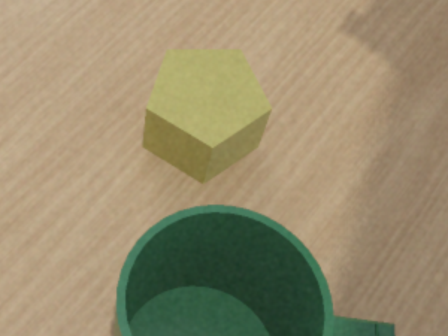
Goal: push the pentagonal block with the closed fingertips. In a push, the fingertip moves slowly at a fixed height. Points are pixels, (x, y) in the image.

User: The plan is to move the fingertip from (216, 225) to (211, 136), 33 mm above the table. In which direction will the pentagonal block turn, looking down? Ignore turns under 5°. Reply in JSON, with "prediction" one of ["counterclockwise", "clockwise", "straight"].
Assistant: {"prediction": "straight"}
